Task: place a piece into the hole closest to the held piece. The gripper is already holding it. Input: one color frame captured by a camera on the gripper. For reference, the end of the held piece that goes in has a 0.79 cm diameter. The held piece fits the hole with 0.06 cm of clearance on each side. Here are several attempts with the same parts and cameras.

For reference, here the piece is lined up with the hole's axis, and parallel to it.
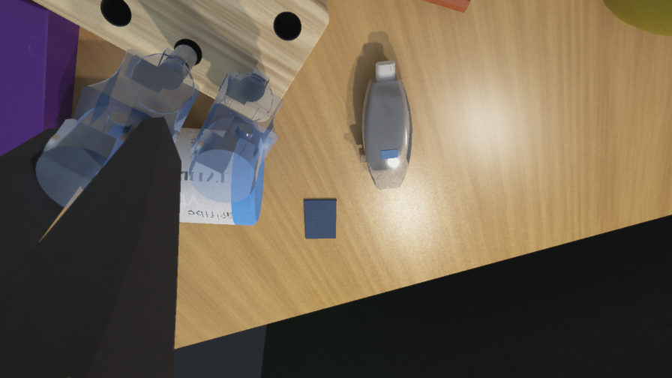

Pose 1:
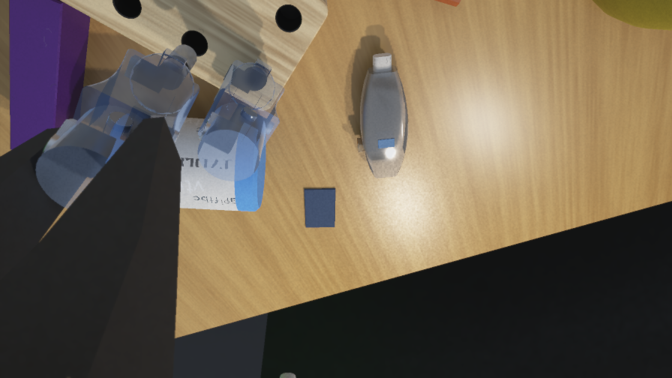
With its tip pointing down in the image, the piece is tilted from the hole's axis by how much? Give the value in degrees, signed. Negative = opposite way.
0.0
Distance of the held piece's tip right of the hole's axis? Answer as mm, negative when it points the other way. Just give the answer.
0
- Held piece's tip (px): (185, 55)

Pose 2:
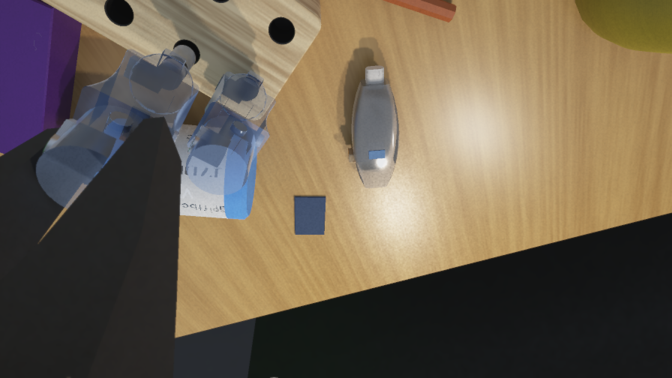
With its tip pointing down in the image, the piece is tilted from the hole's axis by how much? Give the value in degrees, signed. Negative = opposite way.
0.1
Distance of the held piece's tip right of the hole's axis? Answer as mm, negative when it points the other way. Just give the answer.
3
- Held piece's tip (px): (184, 56)

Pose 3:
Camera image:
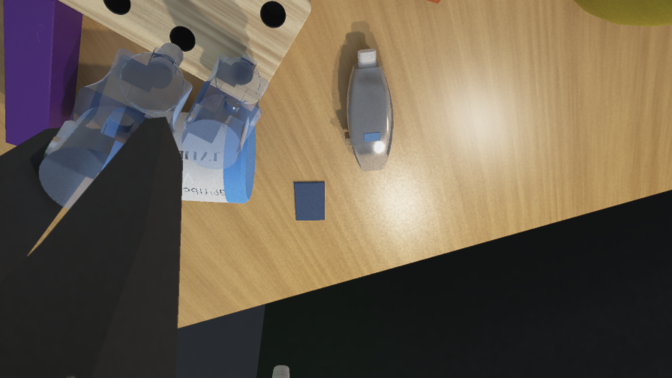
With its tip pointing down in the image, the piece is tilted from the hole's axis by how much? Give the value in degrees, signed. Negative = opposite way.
-0.6
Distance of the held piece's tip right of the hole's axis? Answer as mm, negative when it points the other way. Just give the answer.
2
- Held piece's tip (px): (171, 53)

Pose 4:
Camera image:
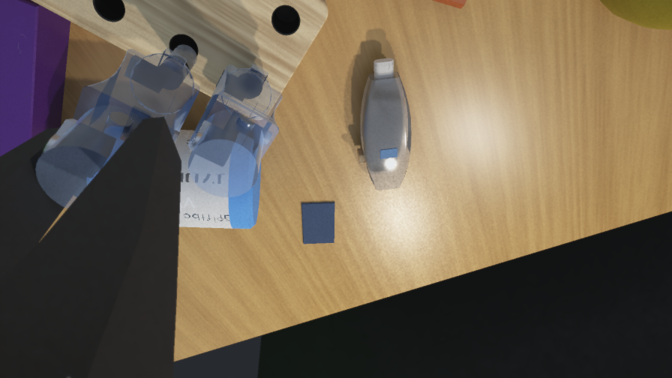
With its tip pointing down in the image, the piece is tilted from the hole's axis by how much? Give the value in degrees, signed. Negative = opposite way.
-1.8
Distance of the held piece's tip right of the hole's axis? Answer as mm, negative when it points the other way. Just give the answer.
0
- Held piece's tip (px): (185, 55)

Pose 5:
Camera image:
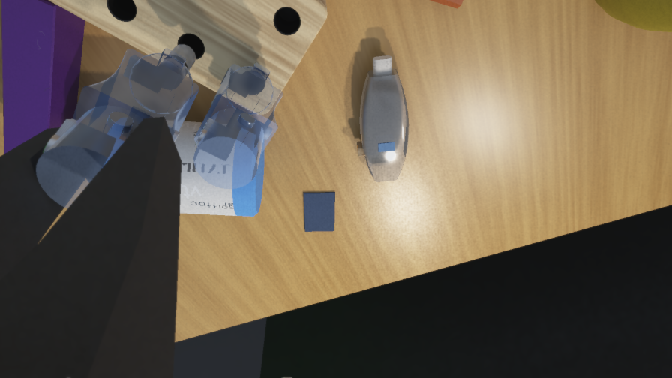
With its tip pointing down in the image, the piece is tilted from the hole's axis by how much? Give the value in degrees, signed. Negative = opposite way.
-0.1
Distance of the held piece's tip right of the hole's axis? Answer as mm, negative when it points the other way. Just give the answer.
0
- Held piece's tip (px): (184, 55)

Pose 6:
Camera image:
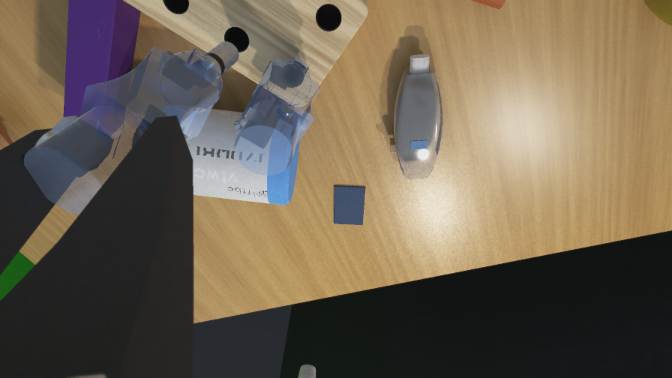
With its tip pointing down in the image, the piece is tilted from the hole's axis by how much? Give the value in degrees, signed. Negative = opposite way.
-0.9
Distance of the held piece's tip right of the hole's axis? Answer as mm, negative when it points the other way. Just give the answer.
3
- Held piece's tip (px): (228, 52)

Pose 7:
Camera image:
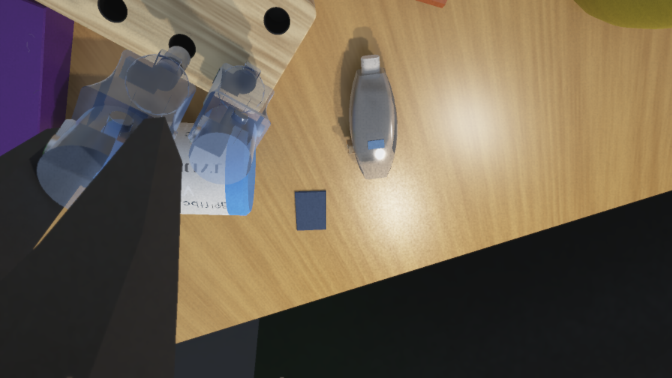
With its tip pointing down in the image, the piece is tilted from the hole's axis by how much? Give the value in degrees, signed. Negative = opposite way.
-0.1
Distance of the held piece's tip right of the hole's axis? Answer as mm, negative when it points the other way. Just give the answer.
2
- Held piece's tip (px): (179, 56)
